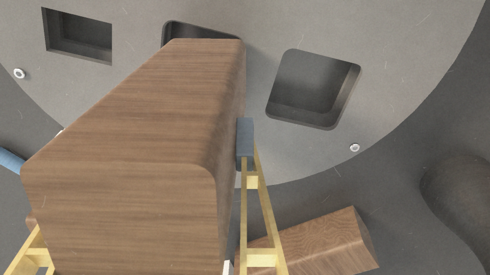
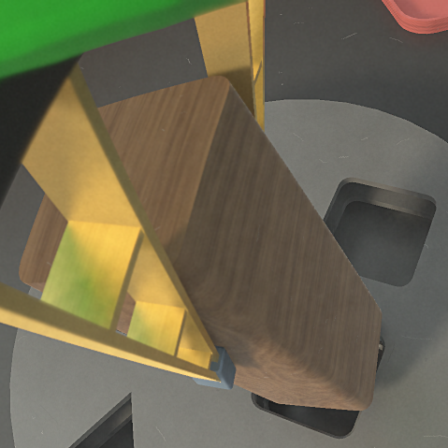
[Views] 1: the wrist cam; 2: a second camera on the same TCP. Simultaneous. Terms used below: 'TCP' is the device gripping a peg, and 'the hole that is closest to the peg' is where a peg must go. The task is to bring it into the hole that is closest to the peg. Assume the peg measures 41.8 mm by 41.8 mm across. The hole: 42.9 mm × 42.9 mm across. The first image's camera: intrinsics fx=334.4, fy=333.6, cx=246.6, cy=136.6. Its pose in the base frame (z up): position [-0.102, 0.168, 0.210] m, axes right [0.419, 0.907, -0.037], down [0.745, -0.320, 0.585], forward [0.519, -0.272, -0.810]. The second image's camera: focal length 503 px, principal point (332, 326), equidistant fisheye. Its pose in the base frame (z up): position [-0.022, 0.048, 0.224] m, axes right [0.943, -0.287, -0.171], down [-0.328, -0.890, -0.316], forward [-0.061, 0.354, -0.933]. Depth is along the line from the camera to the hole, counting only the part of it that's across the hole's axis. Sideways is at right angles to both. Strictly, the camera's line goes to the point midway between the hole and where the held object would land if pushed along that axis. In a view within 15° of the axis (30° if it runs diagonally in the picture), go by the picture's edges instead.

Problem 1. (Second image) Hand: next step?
Swing the peg's rear end 8° right, pivoting on its tip. Turn it 14° clockwise, as seen from its rear end. Shift the peg 4.3 mm left and 5.1 mm down in the image. Then push it straight in.

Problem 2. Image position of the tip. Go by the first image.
(208, 76)

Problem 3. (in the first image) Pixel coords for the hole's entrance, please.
(199, 66)

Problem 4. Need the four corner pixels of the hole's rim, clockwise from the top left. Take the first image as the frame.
(164, 19), (245, 39), (228, 106), (158, 90)

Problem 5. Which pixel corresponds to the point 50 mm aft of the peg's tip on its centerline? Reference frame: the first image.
(190, 112)

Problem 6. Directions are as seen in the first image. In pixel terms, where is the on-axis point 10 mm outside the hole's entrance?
(196, 73)

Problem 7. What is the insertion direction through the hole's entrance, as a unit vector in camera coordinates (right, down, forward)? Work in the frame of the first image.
[0.04, -0.58, 0.81]

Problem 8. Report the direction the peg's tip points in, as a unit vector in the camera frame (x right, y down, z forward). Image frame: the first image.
[0.05, -0.47, 0.88]

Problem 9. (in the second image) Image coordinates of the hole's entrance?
(317, 370)

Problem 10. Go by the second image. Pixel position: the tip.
(325, 354)

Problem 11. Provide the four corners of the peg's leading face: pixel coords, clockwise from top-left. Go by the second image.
(284, 302), (383, 304), (371, 411), (268, 402)

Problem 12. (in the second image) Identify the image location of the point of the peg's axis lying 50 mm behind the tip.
(271, 309)

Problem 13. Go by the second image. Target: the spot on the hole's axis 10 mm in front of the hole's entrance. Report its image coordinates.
(311, 364)

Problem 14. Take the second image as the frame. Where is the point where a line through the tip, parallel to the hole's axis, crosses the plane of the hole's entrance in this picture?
(327, 357)

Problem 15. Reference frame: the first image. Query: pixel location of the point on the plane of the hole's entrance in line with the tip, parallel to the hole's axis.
(209, 72)

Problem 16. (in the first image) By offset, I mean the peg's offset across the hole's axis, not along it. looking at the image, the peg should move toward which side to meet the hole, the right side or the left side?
the left side

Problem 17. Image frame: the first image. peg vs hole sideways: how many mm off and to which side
6.6 mm, right
